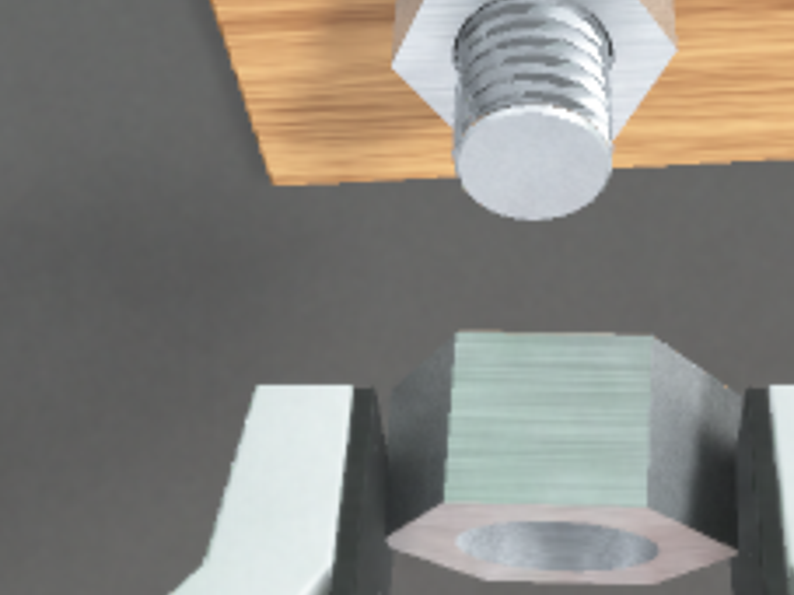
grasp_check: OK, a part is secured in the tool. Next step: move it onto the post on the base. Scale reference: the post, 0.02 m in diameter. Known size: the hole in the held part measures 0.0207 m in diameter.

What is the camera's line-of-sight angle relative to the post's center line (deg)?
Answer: 45°

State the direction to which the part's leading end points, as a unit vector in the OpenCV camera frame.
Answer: [0.04, -0.95, 0.30]

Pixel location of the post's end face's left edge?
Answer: (458, 168)

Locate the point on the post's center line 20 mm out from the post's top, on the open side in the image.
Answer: (532, 296)

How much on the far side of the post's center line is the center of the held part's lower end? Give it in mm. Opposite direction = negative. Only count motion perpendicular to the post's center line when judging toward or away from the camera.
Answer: -3.7

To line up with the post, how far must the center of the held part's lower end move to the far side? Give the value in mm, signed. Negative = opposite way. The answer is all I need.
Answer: 3.7

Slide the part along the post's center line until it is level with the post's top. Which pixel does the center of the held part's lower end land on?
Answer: (562, 146)

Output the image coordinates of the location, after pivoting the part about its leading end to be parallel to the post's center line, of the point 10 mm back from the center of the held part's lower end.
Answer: (566, 470)

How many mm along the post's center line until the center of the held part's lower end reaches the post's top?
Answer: 35.8 mm

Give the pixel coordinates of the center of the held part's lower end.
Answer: (565, 390)

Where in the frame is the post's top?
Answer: (533, 168)

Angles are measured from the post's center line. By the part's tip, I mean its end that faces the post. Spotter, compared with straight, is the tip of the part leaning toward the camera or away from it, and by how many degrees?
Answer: Toward the camera, 15°
